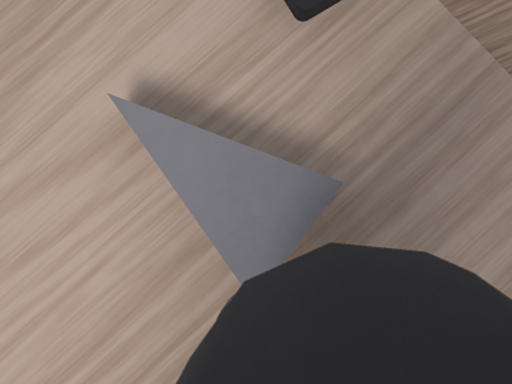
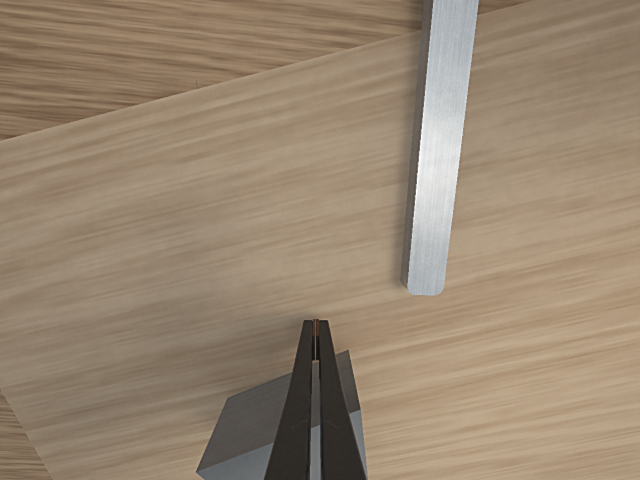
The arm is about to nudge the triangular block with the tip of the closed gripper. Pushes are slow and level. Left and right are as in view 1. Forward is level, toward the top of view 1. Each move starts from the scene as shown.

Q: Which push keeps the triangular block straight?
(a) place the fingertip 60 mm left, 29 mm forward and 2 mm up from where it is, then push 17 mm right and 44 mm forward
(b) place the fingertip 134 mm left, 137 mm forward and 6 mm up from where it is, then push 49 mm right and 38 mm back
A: (b)

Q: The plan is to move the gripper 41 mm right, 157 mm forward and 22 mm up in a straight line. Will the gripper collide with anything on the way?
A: Yes.

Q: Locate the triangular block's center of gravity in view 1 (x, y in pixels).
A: (235, 194)
